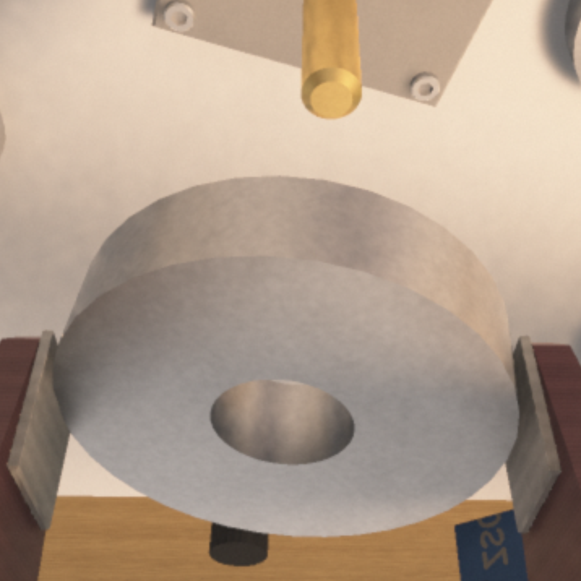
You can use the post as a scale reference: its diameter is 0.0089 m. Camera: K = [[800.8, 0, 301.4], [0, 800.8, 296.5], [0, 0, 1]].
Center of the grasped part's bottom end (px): x=292, y=343
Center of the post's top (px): x=331, y=99
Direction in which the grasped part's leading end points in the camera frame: [0.09, -0.72, 0.69]
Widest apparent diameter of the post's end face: 42 px
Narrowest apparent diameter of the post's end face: 35 px
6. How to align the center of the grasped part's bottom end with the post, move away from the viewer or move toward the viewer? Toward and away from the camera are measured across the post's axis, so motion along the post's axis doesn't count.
Away
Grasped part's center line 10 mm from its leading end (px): x=282, y=422
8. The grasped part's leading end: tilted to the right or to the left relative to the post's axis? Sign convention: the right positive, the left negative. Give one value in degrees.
4
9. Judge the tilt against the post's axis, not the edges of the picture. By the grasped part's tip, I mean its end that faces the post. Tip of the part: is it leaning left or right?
Right.
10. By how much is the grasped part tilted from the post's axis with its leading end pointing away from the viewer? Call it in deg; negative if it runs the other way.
3
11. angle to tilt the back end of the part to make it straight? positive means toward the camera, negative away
-3°
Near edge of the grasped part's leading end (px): x=289, y=174
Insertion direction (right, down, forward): [0.01, -0.75, 0.66]
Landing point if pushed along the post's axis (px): x=299, y=89
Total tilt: 5°
